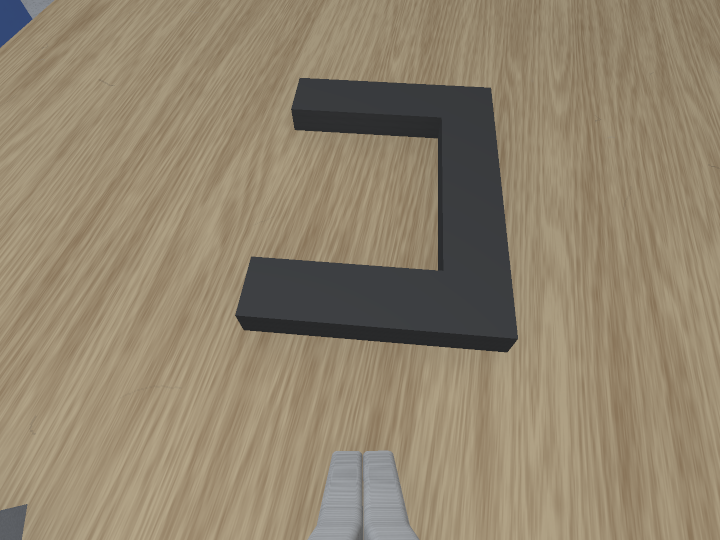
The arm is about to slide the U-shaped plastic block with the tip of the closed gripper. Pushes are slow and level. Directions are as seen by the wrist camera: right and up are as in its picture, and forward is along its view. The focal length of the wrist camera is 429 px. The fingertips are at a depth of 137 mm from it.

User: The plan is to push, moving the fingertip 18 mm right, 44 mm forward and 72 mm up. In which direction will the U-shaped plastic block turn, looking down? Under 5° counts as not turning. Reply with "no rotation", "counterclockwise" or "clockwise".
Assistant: no rotation

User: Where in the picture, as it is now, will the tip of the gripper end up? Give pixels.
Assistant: (404, 249)

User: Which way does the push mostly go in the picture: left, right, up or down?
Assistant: up

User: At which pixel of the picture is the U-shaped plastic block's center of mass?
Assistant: (410, 192)

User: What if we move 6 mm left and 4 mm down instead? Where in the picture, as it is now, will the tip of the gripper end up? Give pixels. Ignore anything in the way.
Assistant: (342, 480)

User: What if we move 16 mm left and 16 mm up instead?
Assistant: (311, 416)
